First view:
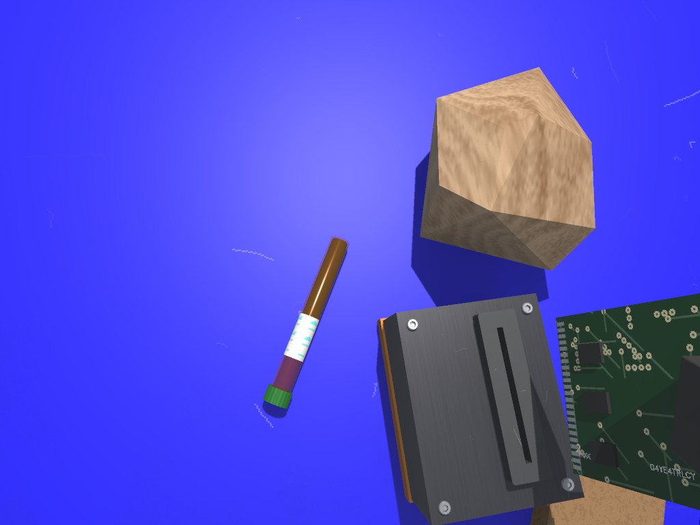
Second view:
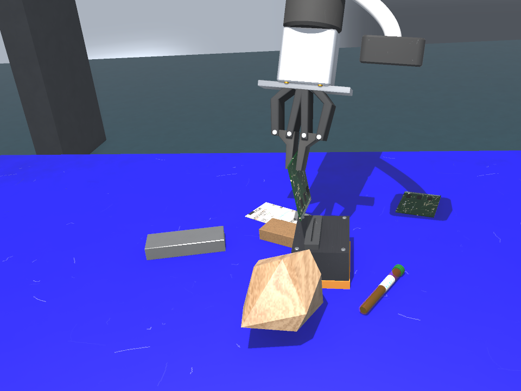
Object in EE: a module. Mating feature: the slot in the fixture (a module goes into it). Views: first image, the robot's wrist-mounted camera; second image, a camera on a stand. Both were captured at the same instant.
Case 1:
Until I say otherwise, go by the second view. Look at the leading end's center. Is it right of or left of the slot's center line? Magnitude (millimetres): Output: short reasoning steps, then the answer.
Leading end at [305, 210], slot at [313, 229]
Gap along the axis ≈ 23.8 mm
Pushed straight in, it lands at [306, 229]
Its miss has a component of 6.8 px left
Scale that way ≈ 0.93 px/mm
Offset = 6.8 / 0.93 = 7.3 mm
=> Left, 7.3 mm
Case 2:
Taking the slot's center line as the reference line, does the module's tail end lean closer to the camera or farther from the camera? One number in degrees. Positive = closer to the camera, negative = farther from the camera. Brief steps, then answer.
If it were straight, the module would be seen about 62° from end-on
It's seen about 63° from end-on
Its tail end leans 63 - 62 = 1° farther from the camera, so its leading end points closer to the camera
=> -1
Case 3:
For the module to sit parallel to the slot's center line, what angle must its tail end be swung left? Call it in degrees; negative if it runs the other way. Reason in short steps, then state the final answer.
Leading end at [305, 210]
50 mm back along its center line: [296, 167]
If it were straight, that would be at [303, 166]
The difference has a component of 7.7 px left
At about 0.99 px/mm, that's 7.7 / 0.99 = 7.8 mm
Its tail end leans asin(7.8 / 50) = 9° that way, so its leading end points right
=> -9
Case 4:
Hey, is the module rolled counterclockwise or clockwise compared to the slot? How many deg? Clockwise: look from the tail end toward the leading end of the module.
Clockwise, 8 degrees
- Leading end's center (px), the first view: [565, 392]
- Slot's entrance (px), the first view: [513, 393]
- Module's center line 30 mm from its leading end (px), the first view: [642, 396]
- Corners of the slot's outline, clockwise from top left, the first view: [496, 327], [502, 326], [532, 462], [525, 463]
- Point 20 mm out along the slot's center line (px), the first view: [539, 396]
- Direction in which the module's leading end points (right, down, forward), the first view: [-0.24, 0.24, 0.94]
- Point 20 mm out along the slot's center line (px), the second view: [312, 213]
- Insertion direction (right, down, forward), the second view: [0.08, 0.89, 0.45]
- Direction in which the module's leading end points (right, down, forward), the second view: [0.23, 0.88, 0.40]
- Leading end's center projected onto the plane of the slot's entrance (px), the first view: [531, 388]
